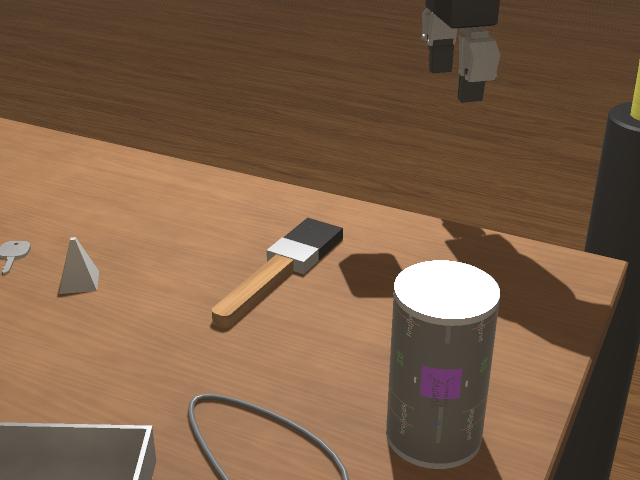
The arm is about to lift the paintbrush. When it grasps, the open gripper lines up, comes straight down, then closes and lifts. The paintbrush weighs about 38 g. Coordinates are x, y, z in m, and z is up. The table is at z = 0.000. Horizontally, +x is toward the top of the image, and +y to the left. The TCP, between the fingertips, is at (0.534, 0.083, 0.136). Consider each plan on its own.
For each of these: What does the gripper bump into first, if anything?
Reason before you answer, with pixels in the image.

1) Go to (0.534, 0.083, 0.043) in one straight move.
Path of the gripper's tip: (454, 84) to (446, 176)
Height above the table: 0.136 m to 0.043 m
Nothing is in the way.
Answer: Nothing

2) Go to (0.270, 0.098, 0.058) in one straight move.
Path of the gripper's tip: (454, 84) to (470, 326)
Height above the table: 0.136 m to 0.058 m
After 0.251 m, a finger hits the can at (486, 313).
Answer: The can
